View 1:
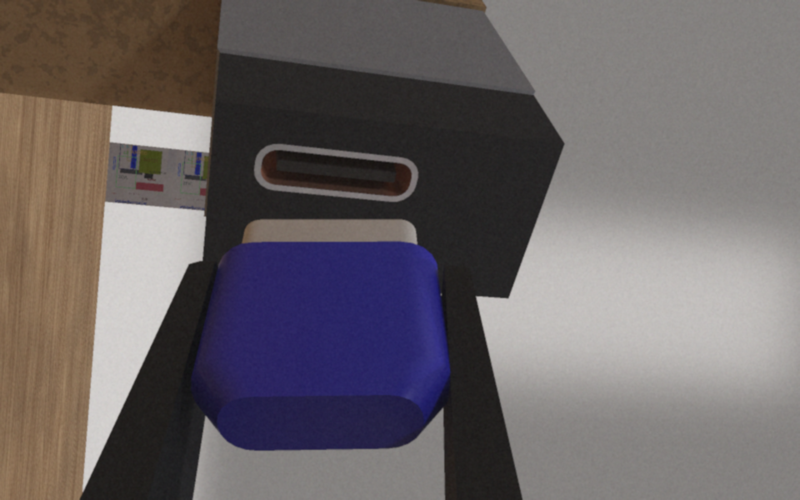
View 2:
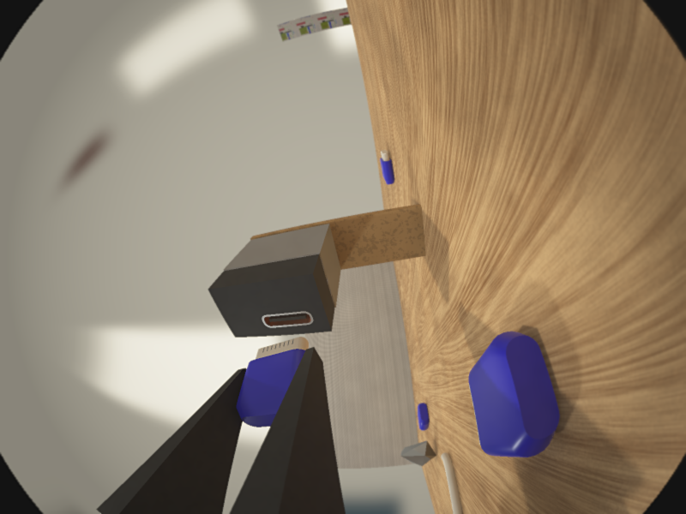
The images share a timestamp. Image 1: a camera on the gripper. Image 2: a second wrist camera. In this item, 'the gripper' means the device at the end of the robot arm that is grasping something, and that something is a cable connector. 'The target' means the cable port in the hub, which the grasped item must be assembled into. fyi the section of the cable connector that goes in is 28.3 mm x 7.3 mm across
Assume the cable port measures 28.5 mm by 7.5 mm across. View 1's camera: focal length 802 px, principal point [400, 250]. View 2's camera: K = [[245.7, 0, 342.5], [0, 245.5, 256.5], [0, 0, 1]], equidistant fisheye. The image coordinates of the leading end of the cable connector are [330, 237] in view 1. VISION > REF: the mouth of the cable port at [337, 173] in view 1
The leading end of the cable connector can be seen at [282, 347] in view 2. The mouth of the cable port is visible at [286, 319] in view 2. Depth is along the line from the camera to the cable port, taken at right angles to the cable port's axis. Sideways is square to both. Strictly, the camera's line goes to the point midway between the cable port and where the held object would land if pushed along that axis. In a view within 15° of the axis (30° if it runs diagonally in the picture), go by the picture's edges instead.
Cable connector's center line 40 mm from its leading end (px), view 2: [269, 418]
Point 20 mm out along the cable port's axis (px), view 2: [277, 345]
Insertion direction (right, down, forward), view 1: [-0.15, -0.59, 0.80]
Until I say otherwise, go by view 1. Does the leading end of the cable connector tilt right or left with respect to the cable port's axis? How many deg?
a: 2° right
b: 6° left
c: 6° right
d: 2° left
c
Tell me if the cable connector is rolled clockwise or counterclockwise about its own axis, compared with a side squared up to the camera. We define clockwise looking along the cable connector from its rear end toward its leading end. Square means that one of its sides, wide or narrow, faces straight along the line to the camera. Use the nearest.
Counterclockwise
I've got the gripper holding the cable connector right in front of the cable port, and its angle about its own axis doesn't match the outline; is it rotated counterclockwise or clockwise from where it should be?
It's rotated 10° counterclockwise from where it should be.
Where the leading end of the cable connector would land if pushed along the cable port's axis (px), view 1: [322, 171]
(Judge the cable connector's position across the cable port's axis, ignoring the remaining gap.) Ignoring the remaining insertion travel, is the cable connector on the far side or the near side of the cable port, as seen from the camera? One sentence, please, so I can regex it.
It is on the near side.
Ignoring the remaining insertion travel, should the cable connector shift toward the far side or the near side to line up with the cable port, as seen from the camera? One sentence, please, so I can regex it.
It should shift toward the far side.
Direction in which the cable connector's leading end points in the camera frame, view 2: [-0.05, -0.43, 0.90]
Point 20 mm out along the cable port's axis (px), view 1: [347, 234]
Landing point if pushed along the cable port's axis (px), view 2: [291, 319]
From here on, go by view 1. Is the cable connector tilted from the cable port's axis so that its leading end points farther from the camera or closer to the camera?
Farther
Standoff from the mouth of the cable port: 21 mm
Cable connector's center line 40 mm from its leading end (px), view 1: [321, 416]
